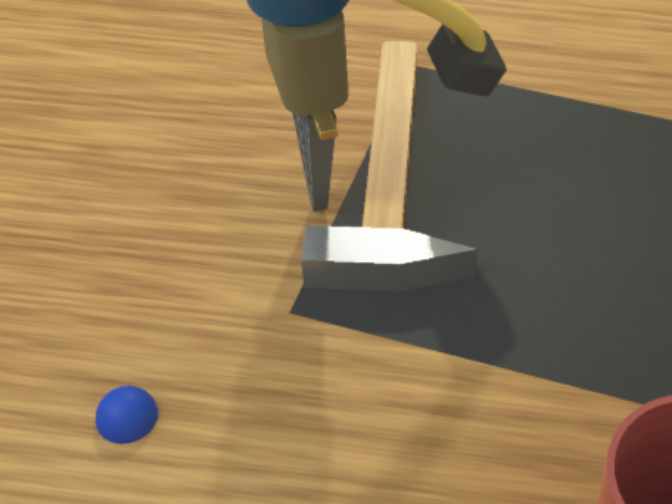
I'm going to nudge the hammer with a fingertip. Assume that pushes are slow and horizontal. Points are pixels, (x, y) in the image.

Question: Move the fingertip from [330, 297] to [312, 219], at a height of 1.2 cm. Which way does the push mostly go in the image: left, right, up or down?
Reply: up

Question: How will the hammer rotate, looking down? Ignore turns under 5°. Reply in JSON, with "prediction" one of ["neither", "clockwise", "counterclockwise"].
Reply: {"prediction": "clockwise"}
